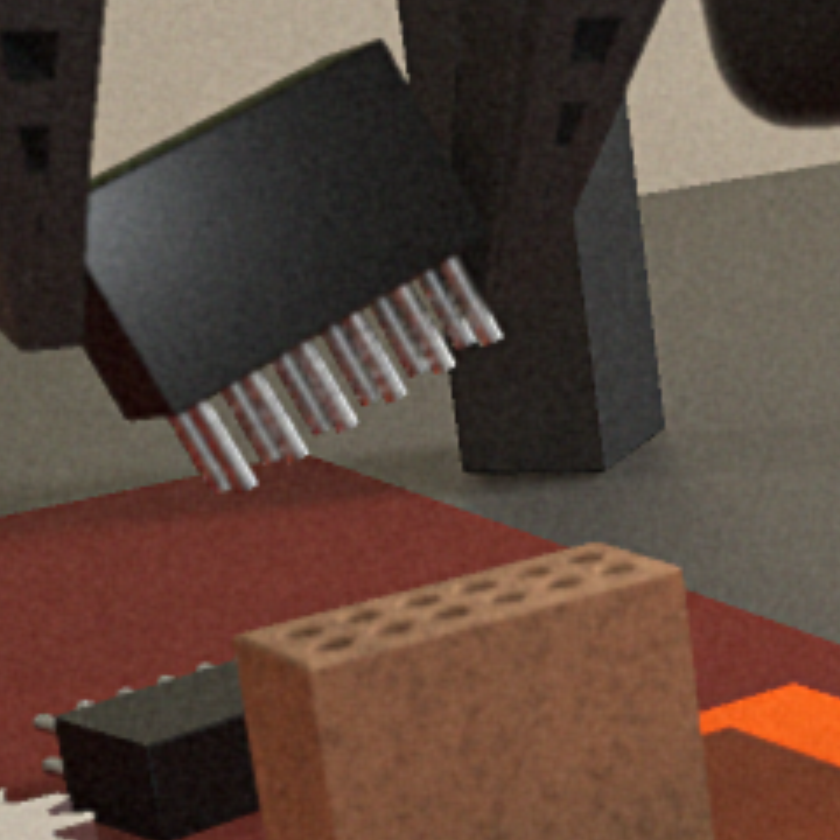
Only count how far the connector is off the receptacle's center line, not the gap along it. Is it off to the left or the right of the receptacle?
left

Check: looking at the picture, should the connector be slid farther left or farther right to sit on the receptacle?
Farther right

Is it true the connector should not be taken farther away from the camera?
Yes

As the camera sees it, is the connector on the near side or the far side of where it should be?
the far side

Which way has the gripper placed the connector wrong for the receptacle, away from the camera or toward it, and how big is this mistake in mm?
Away from the camera, 21 mm.

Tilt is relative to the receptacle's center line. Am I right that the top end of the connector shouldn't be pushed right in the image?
No
